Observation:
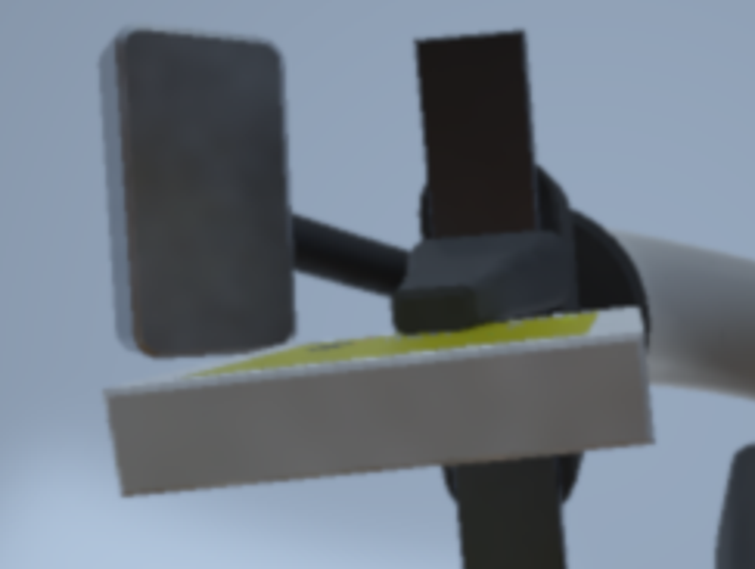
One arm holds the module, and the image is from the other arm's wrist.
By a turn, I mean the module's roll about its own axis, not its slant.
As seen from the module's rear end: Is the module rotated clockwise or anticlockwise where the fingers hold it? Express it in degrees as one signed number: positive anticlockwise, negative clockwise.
-2.1
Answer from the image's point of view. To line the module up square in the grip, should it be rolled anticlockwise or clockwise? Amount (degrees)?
Clockwise, 2.1°
